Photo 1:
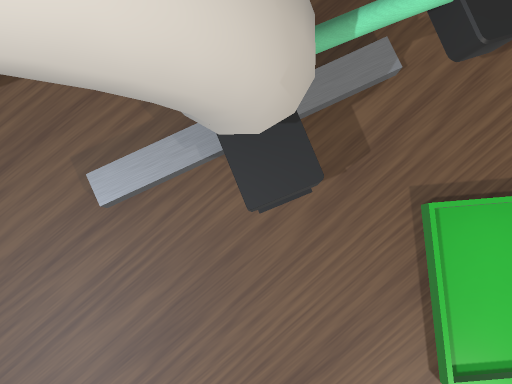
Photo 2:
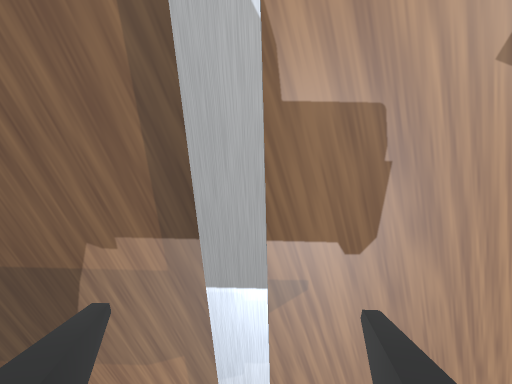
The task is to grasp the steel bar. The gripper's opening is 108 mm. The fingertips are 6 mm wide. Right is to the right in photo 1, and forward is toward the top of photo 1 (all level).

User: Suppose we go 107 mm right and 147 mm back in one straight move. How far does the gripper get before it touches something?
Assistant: All the way
